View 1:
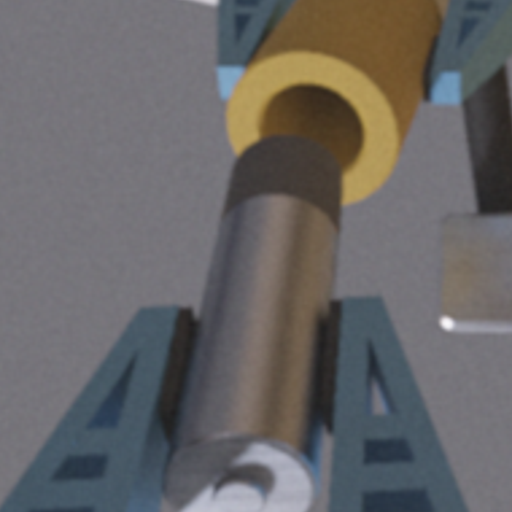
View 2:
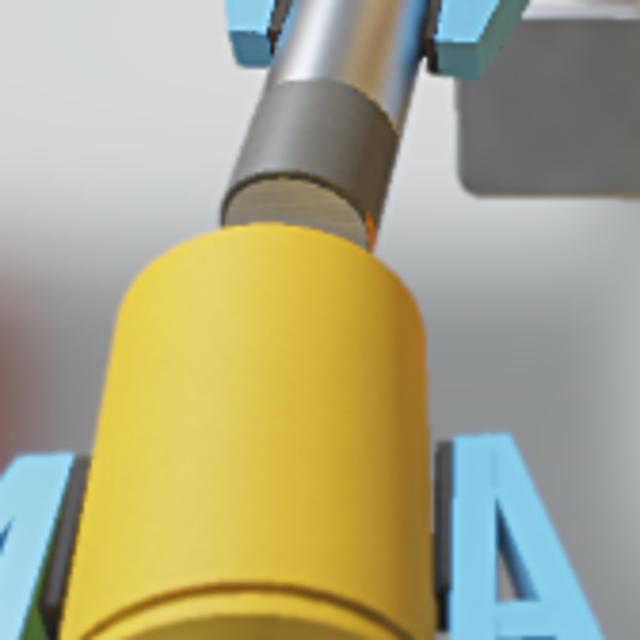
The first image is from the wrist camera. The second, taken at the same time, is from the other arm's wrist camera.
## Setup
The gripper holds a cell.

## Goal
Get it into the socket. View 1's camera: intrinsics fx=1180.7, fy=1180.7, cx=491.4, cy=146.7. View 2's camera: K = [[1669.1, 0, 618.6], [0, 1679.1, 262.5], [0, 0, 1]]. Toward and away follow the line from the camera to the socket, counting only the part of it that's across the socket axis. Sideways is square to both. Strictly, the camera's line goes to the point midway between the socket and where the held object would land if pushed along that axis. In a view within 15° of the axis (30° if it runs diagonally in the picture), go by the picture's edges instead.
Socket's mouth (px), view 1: (312, 131)
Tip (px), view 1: (287, 180)
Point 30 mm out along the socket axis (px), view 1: (246, 250)
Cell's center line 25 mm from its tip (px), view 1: (267, 310)
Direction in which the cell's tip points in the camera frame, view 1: [-0.06, -0.55, 0.84]
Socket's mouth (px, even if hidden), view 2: (273, 341)
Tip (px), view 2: (296, 232)
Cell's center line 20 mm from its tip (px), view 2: (339, 93)
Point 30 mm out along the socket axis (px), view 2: (288, 130)
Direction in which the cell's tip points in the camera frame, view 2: [-0.07, 0.70, -0.71]
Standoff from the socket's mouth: 16.0 mm
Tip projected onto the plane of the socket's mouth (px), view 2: (289, 353)
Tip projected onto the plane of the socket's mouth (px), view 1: (319, 122)
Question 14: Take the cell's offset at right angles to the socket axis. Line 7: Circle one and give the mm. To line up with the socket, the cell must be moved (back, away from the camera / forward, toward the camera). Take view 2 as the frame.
Forward, toward the camera, 1.3 mm
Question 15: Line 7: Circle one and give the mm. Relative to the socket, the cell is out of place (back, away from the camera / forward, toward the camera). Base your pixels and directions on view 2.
Back, away from the camera, 1.3 mm
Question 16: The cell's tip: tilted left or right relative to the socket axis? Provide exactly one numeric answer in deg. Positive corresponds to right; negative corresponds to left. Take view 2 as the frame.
-9
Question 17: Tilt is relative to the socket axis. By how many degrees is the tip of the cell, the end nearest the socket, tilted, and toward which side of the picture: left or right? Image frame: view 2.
9° to the left
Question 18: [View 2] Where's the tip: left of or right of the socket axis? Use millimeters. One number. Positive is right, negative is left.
1.4
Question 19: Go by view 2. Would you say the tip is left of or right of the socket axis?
Right
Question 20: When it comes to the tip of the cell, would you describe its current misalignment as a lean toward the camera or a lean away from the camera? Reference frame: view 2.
Away
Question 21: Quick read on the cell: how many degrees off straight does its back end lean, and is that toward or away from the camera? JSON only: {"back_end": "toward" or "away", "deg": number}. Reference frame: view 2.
{"back_end": "toward", "deg": 6}
